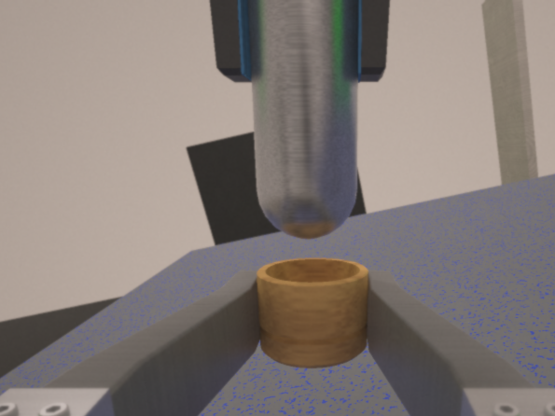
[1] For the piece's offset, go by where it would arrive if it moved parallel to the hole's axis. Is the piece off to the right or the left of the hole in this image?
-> The left

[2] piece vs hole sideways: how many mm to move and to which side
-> 1.3 mm, right
